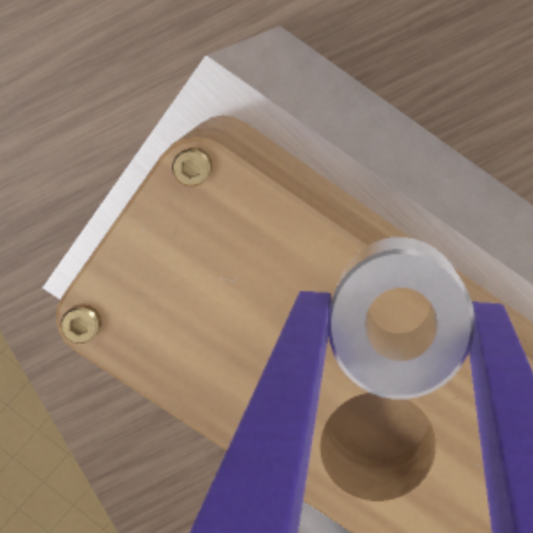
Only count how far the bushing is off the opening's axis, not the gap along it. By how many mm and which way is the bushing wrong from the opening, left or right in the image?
3.1 mm right
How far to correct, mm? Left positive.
3.1 mm
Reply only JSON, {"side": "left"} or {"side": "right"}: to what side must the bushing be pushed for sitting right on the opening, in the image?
{"side": "left"}
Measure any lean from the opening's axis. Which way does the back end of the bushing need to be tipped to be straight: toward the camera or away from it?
The back end needs to be tipped away from the camera.
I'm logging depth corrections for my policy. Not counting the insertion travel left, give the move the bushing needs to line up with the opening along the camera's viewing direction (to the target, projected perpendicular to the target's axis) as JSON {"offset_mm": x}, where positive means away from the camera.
{"offset_mm": 31.0}
